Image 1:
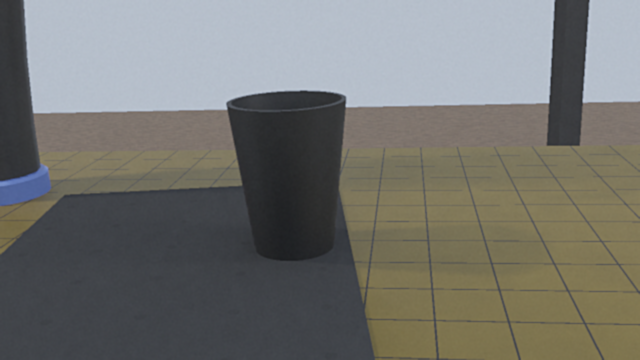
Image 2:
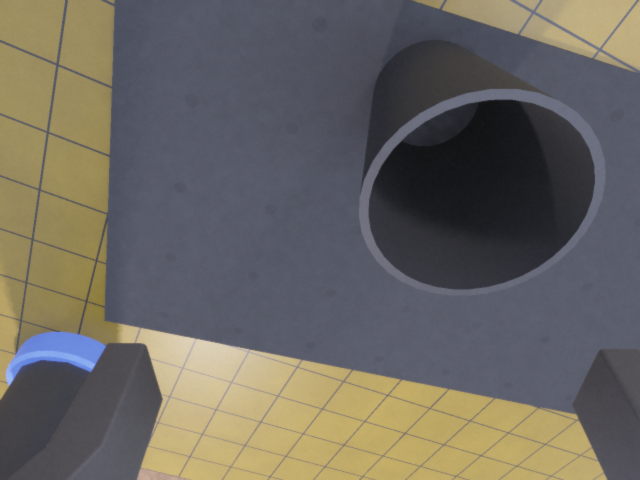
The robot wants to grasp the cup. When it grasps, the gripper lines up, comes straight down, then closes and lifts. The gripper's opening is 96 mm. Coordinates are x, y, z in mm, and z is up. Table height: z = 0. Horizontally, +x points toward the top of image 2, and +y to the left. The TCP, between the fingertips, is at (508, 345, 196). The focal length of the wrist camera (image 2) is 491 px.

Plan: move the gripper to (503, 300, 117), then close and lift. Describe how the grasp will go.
The fingers miss it, and close on air.

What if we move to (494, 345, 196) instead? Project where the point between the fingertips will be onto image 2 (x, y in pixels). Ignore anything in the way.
(365, 415)

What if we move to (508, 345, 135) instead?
(356, 223)
